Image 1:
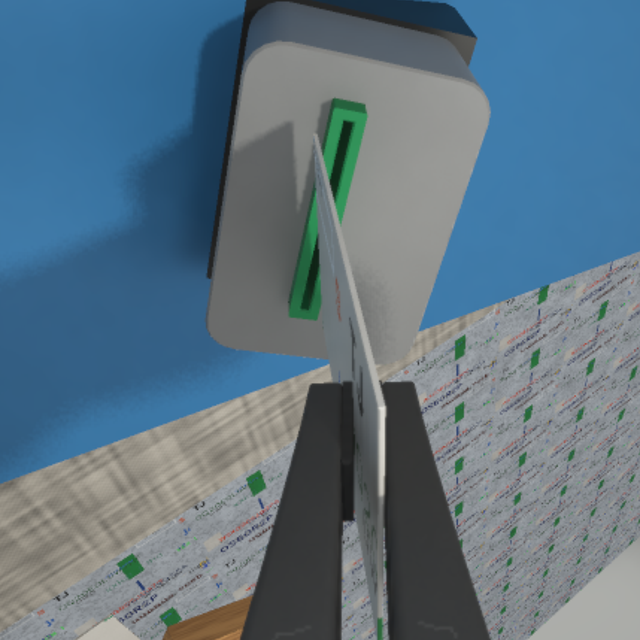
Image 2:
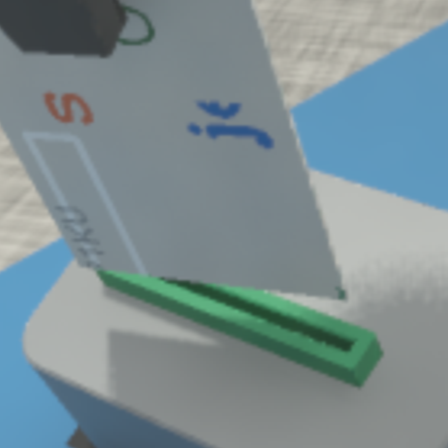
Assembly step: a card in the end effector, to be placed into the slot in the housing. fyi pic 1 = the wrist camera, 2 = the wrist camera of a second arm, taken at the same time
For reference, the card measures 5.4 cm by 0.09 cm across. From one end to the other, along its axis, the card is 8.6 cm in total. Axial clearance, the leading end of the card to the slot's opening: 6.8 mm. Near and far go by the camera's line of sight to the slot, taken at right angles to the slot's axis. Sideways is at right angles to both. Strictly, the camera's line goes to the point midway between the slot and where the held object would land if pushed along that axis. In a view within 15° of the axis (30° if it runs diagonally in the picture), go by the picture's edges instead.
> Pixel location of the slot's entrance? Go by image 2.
[224, 297]

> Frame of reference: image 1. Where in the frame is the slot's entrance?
[324, 223]

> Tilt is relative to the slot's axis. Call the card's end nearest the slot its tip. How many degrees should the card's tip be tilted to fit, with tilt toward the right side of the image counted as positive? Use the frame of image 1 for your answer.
4°

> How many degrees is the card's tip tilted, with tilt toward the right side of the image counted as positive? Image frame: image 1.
-4°

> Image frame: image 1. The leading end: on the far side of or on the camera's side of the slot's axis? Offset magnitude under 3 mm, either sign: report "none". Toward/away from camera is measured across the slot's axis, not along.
none

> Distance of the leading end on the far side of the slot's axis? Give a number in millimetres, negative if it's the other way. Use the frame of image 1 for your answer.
-0.5

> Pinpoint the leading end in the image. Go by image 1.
[320, 236]

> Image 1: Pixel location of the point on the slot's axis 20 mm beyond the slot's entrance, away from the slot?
[328, 267]

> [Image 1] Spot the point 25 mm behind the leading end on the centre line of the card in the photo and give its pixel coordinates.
[332, 296]

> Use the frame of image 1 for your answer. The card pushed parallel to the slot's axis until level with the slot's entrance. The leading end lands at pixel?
[319, 222]

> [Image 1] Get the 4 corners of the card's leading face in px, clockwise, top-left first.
[313, 139], [317, 138], [325, 319], [322, 319]

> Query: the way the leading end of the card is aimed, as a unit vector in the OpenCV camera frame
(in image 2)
[0.30, 0.50, 0.81]

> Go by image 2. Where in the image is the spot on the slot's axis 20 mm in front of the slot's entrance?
[189, 230]

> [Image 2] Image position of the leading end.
[208, 282]

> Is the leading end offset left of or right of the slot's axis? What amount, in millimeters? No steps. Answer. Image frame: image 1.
1.4 mm left

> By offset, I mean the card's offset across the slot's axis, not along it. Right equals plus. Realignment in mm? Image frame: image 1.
1.4 mm

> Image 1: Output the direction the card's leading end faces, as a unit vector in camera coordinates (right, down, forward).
[-0.19, -0.54, 0.82]

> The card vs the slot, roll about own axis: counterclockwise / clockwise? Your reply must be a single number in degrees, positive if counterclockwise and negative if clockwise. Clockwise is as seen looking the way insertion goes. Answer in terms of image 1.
14

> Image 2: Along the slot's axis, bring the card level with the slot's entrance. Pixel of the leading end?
[219, 303]
